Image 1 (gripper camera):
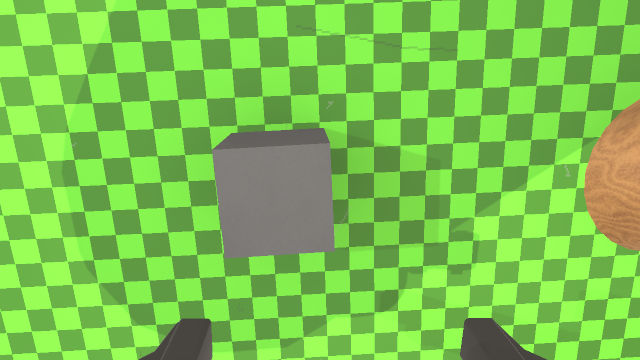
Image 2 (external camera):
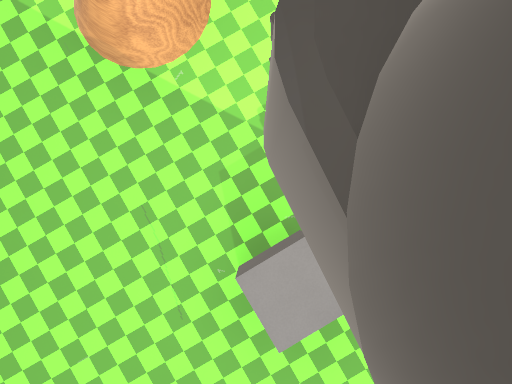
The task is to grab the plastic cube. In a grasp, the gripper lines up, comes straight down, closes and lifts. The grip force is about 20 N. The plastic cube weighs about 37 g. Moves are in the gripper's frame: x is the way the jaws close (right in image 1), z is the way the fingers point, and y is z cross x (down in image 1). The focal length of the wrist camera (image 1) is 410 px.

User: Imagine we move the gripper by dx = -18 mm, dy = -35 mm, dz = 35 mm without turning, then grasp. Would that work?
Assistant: Yes.

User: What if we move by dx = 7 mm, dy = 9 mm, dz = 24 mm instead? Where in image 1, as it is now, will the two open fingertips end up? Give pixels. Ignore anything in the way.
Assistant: (247, 319) and (451, 318)

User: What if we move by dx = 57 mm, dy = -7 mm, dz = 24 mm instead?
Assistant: (395, 276) and (598, 277)
